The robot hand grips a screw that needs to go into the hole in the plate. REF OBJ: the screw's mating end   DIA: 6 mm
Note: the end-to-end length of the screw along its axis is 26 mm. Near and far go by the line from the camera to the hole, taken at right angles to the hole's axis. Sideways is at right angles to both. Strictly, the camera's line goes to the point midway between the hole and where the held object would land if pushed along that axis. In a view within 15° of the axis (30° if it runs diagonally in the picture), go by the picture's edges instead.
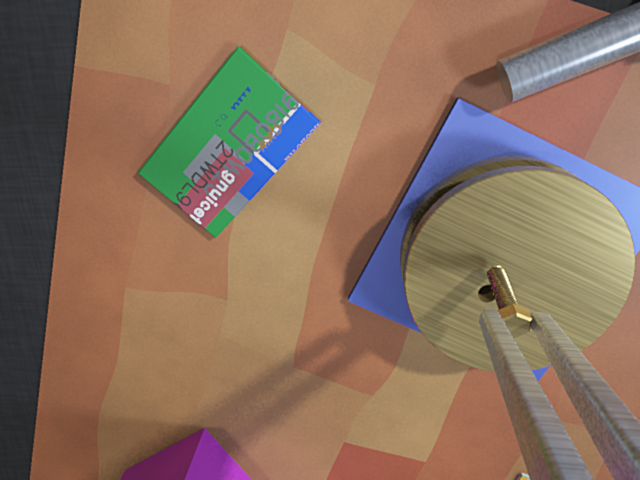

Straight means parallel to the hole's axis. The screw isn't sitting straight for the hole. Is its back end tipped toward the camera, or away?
Away

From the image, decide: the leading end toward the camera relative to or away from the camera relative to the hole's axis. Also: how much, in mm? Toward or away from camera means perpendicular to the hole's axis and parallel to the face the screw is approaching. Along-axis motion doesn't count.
9 mm toward

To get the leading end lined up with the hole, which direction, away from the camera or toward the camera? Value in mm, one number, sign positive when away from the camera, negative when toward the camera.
+9

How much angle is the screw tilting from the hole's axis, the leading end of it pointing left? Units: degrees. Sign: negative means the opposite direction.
-7

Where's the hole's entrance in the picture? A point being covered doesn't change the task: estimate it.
(487, 293)

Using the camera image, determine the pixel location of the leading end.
(495, 272)

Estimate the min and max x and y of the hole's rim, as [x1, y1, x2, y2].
[477, 284, 498, 302]

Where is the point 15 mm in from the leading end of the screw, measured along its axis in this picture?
(506, 302)

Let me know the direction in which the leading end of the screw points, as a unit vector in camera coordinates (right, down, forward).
[0.05, -0.58, 0.81]

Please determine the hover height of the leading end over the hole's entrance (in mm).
4

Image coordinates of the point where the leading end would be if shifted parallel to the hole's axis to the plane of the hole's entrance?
(492, 266)
